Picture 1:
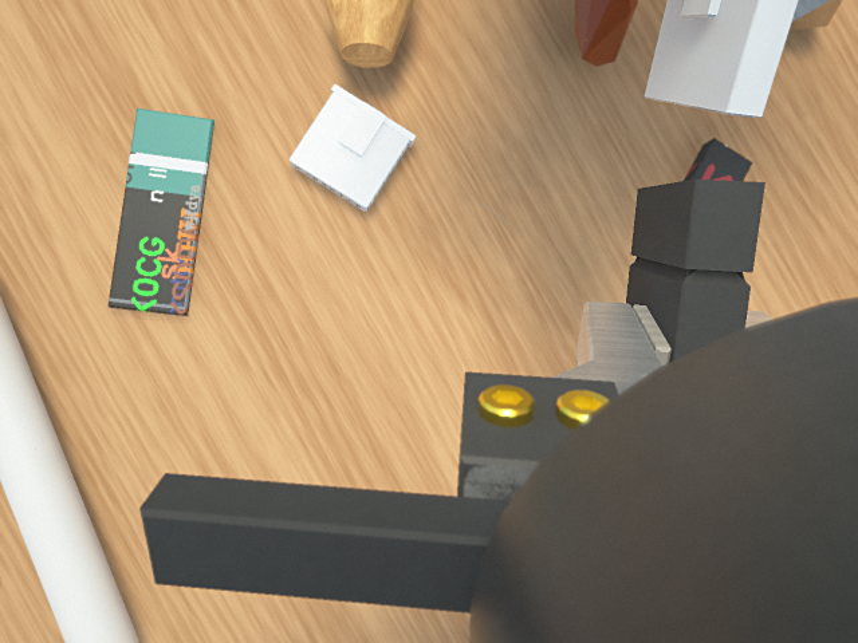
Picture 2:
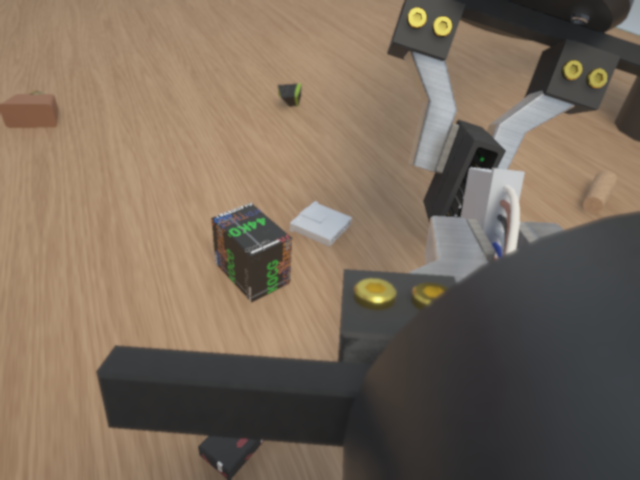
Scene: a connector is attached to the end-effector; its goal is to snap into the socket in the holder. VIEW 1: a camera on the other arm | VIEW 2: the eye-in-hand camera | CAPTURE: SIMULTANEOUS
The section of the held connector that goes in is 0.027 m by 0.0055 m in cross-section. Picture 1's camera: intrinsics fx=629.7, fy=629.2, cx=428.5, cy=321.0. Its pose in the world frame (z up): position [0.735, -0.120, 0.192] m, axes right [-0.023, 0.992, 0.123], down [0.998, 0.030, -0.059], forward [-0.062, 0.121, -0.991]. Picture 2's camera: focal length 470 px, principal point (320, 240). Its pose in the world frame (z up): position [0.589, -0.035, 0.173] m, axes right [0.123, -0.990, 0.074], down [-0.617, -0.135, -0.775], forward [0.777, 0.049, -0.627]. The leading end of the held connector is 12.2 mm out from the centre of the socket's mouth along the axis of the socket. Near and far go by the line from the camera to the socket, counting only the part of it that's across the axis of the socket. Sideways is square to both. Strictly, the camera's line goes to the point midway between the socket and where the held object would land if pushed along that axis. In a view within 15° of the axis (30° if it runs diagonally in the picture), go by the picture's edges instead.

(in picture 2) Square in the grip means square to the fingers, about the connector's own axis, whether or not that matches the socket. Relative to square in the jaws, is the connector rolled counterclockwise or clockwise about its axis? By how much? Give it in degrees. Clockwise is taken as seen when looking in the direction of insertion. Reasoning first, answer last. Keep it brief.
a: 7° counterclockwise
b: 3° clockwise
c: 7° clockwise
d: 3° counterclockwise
Across its leading end, its midline runs from (462, 268) to (479, 168)
Square in the fingers, that would run from (465, 268) to (476, 168)
So it's rolled about 3° clockwise
=> b
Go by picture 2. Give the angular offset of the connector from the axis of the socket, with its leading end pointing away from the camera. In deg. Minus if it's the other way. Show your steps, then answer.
Leading end at (470, 219)
20 mm back along its center line: (488, 232)
If it were straight, that would be at (487, 253)
The difference has a component of 17.0 px towards the camera
At about 3.95 px/mm, that's 17.0 / 3.95 = 4.3 mm
Its tail end leans asin(4.3 / 20) = 12° that way, so its leading end points away from the camera
=> 12
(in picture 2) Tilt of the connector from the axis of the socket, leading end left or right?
left
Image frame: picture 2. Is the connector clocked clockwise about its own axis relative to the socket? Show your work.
Across its leading end, its midline runs from (462, 268) to (479, 168)
Matched to the socket, that would run from (452, 266) to (490, 171)
So it's rolled about 12° counterclockwise
=> no
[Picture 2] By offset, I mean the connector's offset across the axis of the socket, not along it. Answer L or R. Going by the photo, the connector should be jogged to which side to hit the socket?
R
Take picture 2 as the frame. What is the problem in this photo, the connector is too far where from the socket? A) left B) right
A
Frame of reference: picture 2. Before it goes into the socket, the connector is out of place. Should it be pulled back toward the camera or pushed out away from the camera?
Pulled back
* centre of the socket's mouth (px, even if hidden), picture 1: (691, 186)
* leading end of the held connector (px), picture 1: (695, 107)
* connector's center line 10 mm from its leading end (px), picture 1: (714, 37)
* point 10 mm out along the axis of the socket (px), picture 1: (699, 119)
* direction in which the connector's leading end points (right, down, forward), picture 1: [-0.12, 0.91, 0.39]
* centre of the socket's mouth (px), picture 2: (467, 194)
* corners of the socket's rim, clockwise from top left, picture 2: (477, 145), (499, 152), (457, 239), (438, 233)
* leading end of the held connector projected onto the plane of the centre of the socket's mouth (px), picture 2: (463, 203)
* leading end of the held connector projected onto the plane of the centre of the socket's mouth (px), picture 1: (686, 186)
